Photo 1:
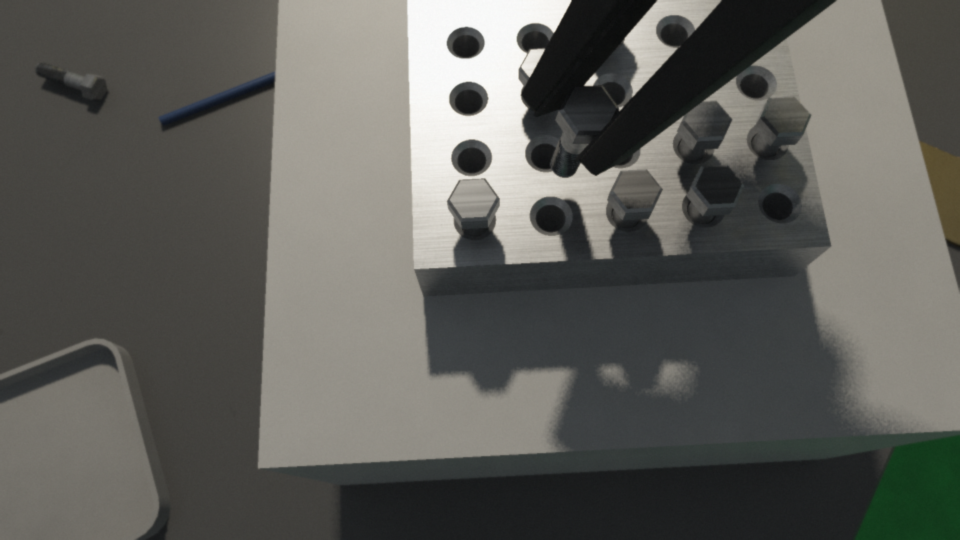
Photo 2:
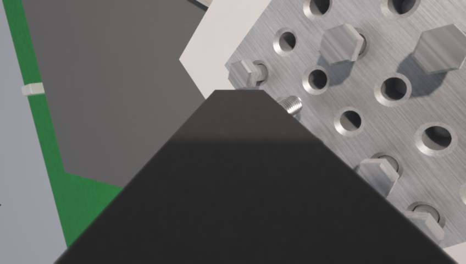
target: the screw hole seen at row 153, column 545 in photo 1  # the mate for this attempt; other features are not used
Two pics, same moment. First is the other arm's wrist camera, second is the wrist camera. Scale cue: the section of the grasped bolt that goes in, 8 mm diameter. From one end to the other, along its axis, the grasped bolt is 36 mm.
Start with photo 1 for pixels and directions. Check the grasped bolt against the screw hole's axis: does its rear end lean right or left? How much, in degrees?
5° right
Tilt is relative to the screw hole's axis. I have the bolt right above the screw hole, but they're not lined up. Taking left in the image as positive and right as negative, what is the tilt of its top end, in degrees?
-5°
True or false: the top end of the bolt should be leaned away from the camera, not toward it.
True
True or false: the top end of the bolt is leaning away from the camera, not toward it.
False
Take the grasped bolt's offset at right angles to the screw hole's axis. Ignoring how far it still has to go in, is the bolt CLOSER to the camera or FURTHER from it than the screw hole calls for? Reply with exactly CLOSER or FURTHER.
CLOSER
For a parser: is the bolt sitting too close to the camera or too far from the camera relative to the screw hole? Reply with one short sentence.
It is too close to the camera.
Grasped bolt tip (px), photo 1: [564, 165]
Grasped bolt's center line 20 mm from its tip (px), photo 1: [577, 136]
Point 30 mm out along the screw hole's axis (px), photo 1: [552, 99]
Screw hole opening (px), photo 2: [315, 80]
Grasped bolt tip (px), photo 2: [294, 104]
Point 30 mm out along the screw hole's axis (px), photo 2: [275, 88]
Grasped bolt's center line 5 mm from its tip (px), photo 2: [288, 107]
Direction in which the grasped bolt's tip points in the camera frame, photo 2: [0.67, -0.34, 0.67]
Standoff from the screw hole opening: 0.99 cm
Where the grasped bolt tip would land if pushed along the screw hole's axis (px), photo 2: [306, 100]
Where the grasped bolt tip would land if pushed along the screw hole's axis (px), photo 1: [561, 180]
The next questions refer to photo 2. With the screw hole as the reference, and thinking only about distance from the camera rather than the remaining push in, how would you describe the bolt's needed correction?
Closer to the camera
